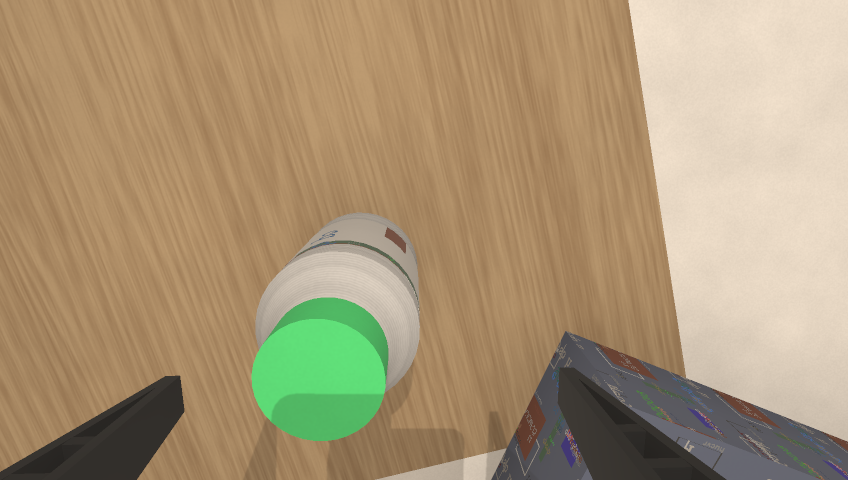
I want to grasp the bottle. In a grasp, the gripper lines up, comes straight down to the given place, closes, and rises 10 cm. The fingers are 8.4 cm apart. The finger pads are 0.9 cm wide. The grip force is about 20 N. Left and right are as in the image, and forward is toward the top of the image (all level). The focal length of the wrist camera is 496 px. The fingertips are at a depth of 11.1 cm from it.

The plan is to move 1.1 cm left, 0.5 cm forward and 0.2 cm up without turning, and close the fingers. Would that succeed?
Yes

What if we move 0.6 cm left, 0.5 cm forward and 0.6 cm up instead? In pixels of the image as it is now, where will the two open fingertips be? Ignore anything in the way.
(138, 384) and (541, 376)

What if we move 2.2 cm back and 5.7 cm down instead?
(263, 366) and (507, 361)
